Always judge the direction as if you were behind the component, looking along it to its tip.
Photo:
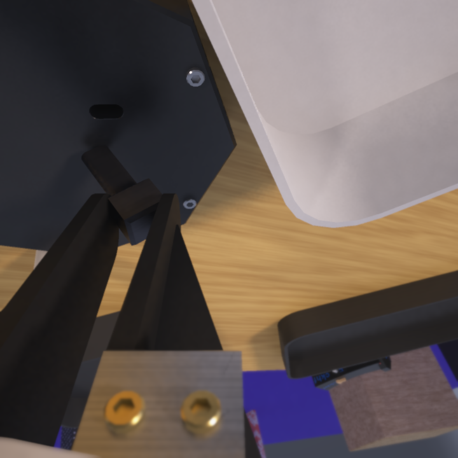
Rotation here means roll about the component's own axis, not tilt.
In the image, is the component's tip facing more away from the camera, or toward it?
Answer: Away
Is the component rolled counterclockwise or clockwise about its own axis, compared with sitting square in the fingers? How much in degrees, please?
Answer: Clockwise, 3 degrees
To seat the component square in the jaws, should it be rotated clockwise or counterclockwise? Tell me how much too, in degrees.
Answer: Counterclockwise, 3 degrees
